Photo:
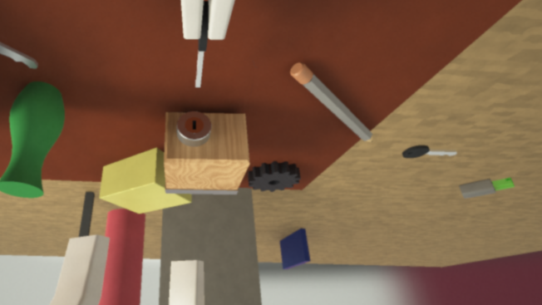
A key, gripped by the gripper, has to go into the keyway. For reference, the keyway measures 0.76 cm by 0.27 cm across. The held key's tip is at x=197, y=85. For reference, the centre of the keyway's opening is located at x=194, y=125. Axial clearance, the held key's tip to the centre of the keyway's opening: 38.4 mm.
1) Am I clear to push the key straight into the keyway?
Yes. It's lined up and straight, so push it straight in.
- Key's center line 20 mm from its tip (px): x=200, y=58
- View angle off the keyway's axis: 35 degrees
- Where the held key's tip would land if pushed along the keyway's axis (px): x=194, y=124
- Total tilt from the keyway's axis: 0 degrees
